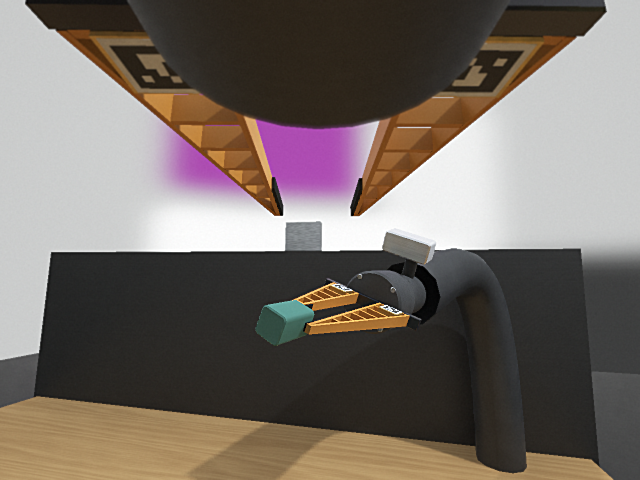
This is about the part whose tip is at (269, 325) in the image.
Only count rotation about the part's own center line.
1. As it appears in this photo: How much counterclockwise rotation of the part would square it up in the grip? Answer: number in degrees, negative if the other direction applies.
5

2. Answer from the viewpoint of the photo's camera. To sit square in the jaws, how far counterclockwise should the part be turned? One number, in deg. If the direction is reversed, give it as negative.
5

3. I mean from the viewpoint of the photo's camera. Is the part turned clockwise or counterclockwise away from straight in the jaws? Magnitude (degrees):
5° clockwise

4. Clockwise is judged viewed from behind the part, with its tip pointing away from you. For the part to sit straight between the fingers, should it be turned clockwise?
Yes

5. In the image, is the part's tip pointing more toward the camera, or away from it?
Toward
